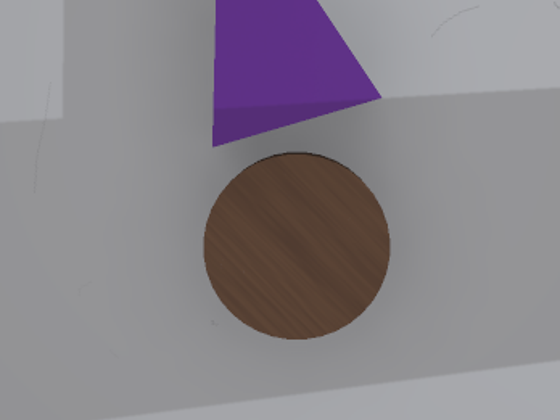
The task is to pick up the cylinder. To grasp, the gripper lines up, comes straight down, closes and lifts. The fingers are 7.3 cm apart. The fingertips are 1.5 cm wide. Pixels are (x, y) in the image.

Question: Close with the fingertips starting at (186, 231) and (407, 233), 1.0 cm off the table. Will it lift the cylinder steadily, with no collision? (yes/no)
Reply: yes
